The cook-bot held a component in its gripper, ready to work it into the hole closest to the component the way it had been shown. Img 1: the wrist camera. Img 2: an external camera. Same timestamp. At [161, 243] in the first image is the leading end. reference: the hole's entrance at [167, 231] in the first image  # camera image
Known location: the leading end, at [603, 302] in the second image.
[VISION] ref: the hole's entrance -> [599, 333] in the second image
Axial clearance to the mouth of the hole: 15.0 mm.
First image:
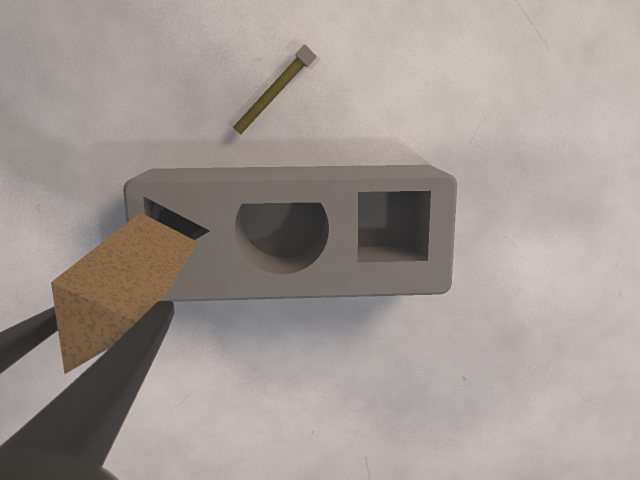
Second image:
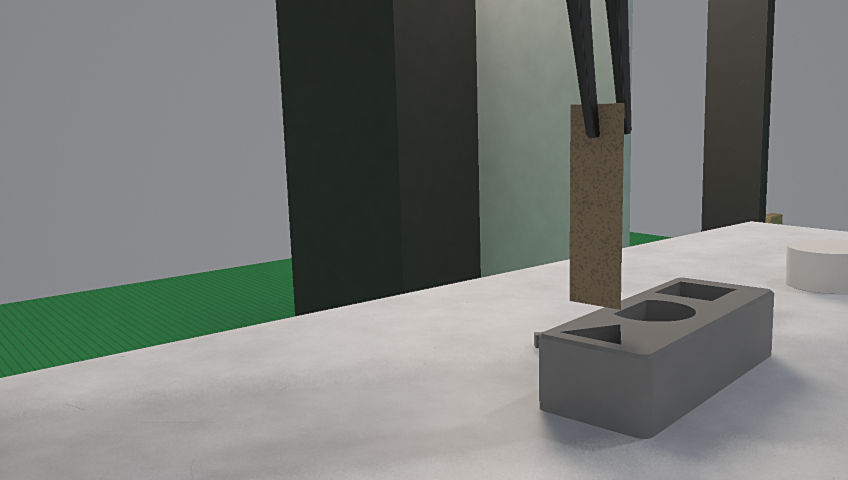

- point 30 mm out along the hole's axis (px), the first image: [151, 249]
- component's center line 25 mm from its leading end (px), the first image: [147, 260]
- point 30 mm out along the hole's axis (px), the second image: [600, 269]
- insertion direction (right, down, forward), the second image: [0.03, 0.98, 0.17]
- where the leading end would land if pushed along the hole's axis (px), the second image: [603, 333]
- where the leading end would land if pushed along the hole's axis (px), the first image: [169, 234]
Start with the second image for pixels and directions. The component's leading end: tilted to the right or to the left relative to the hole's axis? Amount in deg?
0°
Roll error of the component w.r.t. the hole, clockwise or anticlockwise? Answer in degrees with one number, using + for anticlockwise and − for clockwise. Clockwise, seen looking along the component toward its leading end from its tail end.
0
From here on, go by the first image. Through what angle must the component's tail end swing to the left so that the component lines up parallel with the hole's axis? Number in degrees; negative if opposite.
0
